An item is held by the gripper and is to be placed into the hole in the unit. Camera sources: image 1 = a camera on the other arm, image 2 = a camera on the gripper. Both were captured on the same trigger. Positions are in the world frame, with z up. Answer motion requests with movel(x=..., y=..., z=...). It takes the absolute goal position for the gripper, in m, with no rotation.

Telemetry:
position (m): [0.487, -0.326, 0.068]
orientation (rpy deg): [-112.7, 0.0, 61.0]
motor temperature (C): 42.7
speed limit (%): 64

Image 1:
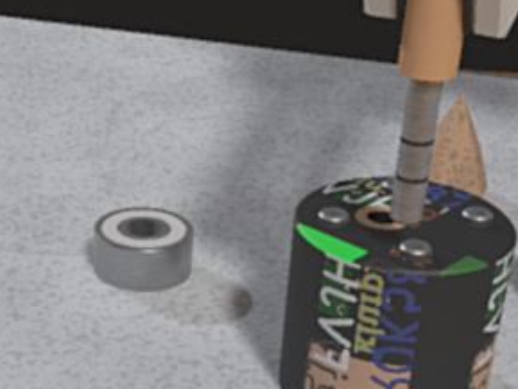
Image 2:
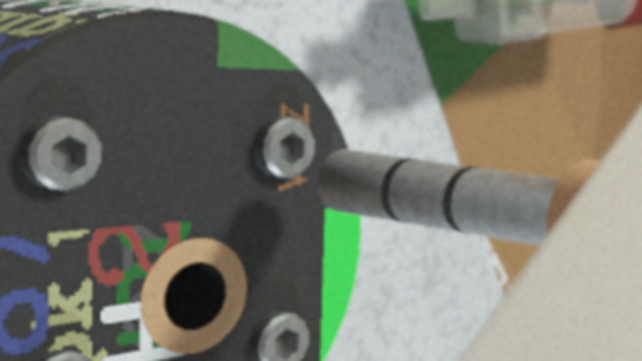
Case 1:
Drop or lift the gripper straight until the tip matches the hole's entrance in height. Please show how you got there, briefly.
Now at [0.487, -0.326, 0.068]
Move by [0.000, 0.000, -0.007]
x: 0.487 + 0.000 = 0.487
y: -0.326 + 0.000 = -0.326
z: 0.068 - 0.007 = 0.061
So: movel(x=0.487, y=-0.326, z=0.061)

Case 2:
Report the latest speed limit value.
64%
